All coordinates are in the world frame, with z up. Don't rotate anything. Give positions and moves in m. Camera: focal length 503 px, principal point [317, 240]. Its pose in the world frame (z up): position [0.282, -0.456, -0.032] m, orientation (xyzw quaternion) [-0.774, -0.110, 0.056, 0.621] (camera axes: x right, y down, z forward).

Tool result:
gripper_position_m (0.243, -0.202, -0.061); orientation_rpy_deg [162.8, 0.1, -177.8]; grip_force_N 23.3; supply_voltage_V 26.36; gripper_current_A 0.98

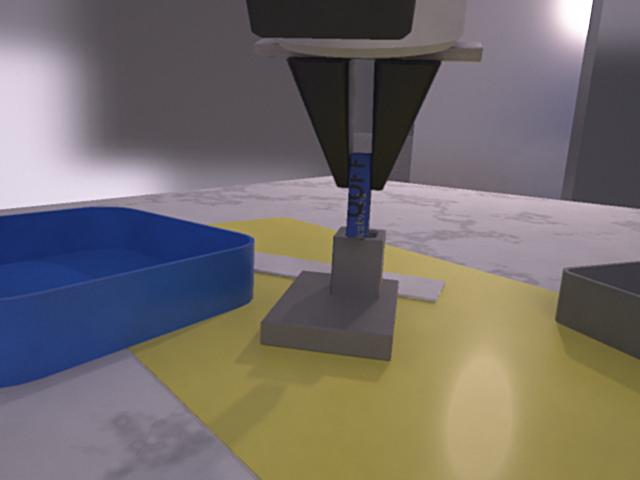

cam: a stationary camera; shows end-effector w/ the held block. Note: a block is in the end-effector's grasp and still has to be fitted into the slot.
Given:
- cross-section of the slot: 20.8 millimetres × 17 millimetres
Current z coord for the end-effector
-0.061 m
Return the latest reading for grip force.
23.3 N
